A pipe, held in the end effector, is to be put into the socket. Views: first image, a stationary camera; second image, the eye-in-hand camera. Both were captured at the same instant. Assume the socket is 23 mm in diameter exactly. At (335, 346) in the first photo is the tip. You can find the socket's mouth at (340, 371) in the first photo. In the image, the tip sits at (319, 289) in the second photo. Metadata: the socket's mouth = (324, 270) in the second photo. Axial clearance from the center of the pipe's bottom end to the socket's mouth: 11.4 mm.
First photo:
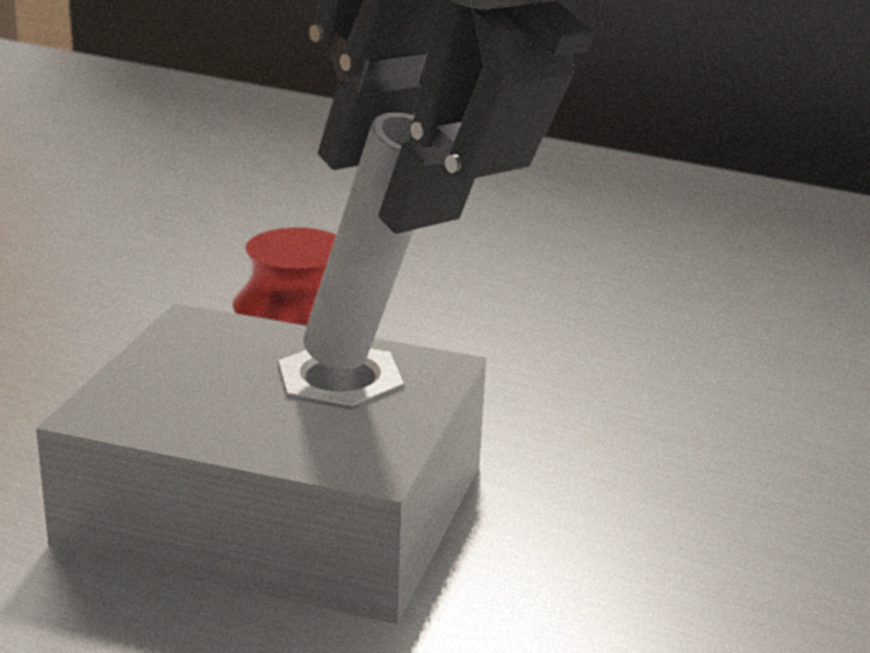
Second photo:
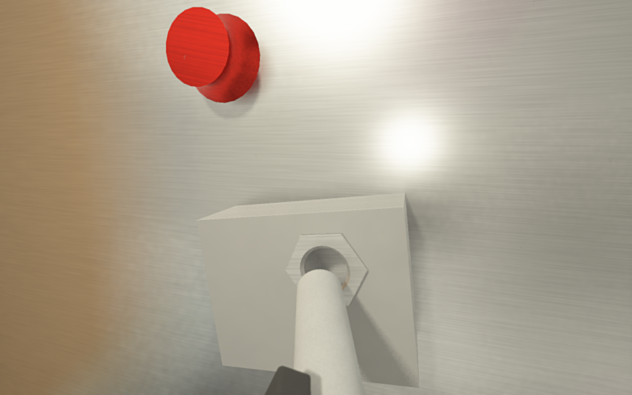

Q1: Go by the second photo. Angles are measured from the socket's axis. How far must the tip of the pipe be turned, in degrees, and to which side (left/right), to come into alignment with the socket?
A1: 19 degrees, right

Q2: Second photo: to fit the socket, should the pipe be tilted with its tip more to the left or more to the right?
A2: right

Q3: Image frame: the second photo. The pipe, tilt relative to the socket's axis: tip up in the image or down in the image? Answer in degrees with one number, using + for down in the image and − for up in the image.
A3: -5

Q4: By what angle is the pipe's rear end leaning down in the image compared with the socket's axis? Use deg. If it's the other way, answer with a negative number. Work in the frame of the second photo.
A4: 5

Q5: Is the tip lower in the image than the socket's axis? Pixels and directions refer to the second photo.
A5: Yes

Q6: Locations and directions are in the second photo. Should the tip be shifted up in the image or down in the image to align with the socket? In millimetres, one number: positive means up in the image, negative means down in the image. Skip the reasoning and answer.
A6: 4.6

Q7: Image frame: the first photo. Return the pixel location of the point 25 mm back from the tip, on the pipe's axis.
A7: (356, 286)

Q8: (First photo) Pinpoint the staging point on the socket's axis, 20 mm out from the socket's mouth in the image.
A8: (340, 316)

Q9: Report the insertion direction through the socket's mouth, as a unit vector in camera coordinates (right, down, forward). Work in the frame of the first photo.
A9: [-0.04, 0.89, 0.45]

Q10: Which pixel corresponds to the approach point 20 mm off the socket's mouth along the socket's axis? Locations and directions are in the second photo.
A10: (312, 288)

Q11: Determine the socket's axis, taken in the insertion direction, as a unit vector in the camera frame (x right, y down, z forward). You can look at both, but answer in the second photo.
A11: [0.30, -0.17, 0.94]

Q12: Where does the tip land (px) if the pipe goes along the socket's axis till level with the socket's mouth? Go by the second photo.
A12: (325, 279)

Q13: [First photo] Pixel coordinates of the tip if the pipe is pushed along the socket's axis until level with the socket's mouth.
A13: (335, 377)
